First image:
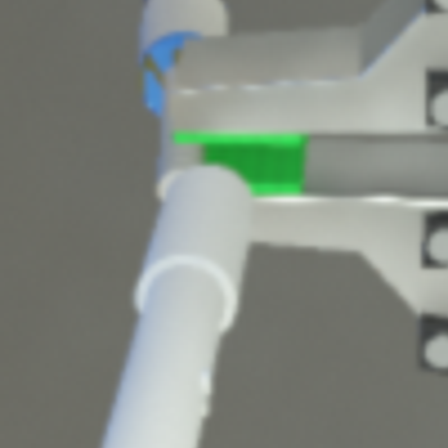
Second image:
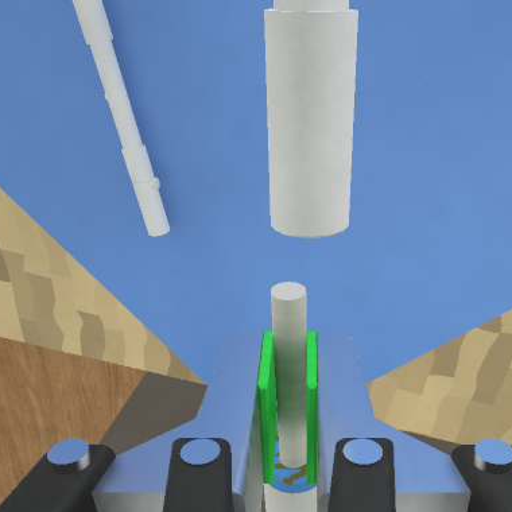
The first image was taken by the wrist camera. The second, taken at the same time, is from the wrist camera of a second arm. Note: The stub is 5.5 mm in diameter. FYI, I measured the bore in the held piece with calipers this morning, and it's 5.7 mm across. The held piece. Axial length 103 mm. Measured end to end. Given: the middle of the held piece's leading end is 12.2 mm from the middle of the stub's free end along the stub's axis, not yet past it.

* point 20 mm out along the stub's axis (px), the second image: (283, 157)
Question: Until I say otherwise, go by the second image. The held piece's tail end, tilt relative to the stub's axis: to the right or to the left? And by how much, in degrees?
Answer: 1° right
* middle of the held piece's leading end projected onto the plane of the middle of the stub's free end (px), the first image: (208, 164)
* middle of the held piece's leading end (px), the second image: (309, 225)
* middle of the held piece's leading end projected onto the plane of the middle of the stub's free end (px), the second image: (310, 302)
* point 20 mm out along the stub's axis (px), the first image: (179, 262)
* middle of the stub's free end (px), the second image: (288, 290)
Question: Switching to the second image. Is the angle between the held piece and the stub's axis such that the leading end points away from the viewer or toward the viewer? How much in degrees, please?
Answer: 6° toward
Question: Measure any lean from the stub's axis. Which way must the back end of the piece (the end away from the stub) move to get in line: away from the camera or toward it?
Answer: Toward it
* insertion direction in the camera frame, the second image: [0.01, 0.75, 0.66]
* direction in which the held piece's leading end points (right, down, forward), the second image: [-0.01, 0.82, 0.58]
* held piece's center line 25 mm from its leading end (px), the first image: (185, 303)
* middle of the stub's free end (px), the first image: (181, 190)
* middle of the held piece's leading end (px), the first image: (209, 206)
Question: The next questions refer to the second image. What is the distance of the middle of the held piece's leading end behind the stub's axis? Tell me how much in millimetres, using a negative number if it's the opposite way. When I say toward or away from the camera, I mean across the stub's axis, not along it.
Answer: -3.6
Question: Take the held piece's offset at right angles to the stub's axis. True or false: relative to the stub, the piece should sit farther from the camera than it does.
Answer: True
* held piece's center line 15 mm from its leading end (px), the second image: (310, 102)
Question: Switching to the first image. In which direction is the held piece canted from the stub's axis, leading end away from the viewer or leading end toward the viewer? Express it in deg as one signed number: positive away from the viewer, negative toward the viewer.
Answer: 1
